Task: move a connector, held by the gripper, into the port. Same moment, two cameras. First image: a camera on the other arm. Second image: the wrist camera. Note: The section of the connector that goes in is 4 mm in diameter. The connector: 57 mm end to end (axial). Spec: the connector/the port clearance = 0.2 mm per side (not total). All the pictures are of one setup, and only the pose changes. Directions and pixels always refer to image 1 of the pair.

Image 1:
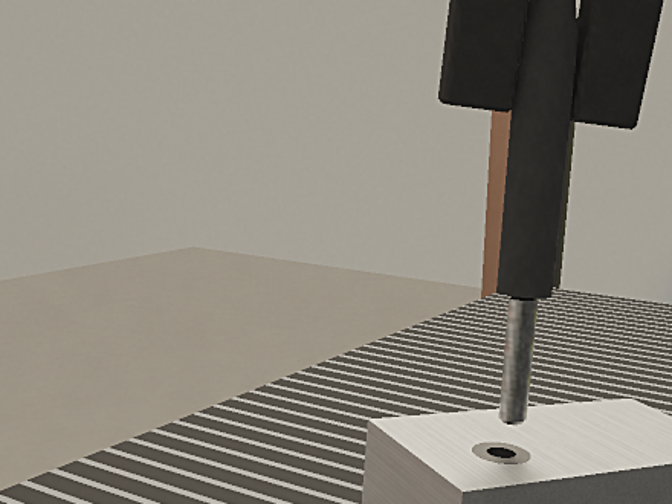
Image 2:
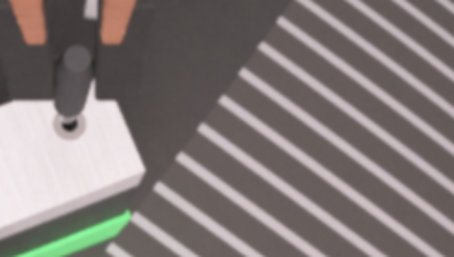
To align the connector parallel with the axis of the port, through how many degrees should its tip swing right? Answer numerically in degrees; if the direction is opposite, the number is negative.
-2.7

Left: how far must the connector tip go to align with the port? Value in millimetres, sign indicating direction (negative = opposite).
0.9

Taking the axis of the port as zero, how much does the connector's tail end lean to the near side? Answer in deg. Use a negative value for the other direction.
-4.0

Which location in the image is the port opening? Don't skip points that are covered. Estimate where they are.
(501, 452)

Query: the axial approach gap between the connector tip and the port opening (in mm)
5.0 mm

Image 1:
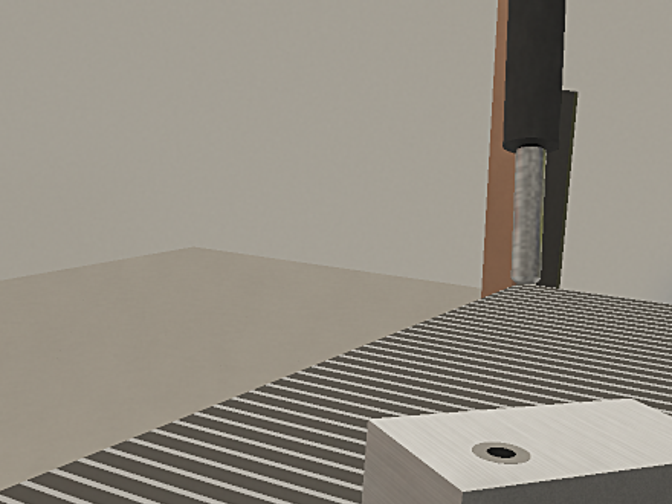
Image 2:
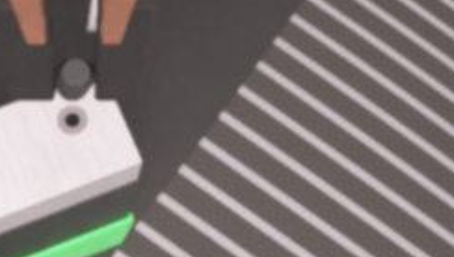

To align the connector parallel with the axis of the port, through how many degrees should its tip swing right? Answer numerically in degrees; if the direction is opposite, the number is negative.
-5.7

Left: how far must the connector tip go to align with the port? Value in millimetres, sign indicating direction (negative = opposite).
0.1

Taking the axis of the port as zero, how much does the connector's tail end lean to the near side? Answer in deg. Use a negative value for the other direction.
-16.5

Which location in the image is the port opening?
(501, 452)

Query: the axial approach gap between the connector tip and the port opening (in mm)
24.7 mm
